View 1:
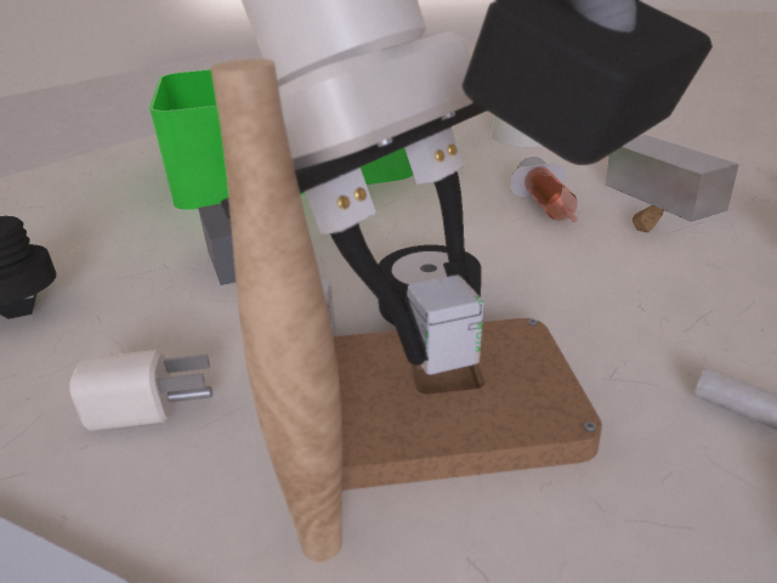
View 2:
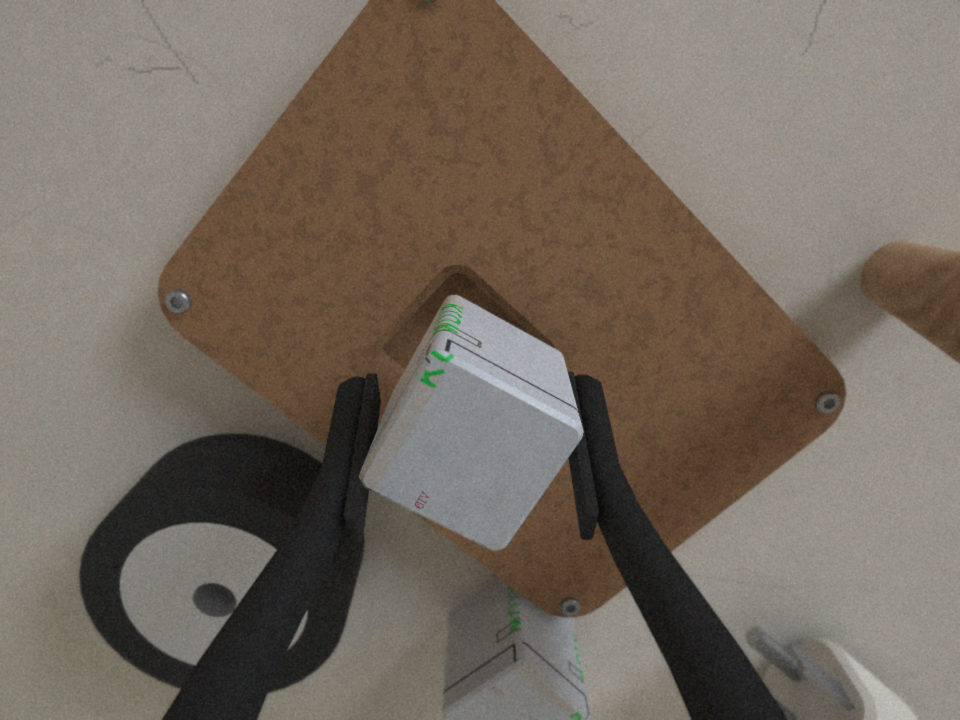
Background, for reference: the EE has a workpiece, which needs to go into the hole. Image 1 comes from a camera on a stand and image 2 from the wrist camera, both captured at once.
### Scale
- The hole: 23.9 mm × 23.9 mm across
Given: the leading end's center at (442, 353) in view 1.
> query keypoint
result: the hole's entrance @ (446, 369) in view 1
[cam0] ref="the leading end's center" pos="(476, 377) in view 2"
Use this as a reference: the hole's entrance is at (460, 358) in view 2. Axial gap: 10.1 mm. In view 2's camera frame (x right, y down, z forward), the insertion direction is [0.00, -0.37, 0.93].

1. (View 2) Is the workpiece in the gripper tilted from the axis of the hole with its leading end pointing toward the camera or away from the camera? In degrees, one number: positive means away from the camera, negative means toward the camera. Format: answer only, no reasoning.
1
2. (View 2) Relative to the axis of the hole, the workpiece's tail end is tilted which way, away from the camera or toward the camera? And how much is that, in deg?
toward, 1 degree
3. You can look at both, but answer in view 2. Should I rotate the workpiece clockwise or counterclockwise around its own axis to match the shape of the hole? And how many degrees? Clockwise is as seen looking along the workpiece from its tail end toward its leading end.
clockwise, 14 degrees
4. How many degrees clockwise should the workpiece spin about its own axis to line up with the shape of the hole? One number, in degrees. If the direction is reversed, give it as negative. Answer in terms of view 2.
14
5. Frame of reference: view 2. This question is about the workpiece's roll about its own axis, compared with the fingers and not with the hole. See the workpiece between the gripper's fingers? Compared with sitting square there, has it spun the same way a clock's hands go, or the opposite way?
It has spun the same way as a clock's hands, by 30°.
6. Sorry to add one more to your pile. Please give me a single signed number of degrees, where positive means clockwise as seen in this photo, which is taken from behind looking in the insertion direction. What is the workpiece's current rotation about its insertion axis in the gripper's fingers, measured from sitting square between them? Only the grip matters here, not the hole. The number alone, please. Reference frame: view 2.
30
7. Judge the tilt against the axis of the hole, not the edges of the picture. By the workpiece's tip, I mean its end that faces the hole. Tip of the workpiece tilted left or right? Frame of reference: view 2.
Right
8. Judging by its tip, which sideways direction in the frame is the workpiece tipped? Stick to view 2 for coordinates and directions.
Right
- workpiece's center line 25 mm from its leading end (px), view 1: (444, 300)
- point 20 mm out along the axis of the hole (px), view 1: (446, 329)
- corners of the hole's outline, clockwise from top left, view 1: (413, 355), (468, 349), (481, 385), (421, 391)
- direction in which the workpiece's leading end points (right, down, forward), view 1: [0.01, 0.87, 0.50]
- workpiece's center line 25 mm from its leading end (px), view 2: (470, 445)
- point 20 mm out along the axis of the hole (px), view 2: (457, 404)
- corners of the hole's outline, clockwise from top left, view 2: (456, 270), (550, 355), (464, 438), (370, 361)
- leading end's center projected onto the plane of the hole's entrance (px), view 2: (476, 355)
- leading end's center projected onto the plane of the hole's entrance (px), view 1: (442, 373)
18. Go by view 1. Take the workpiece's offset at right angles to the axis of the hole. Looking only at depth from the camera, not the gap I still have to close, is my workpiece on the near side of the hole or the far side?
It's on the near side.
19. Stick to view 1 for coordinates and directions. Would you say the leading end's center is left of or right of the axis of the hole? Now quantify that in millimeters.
left, 1.4 mm
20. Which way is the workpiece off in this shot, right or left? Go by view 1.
It's off to the left.
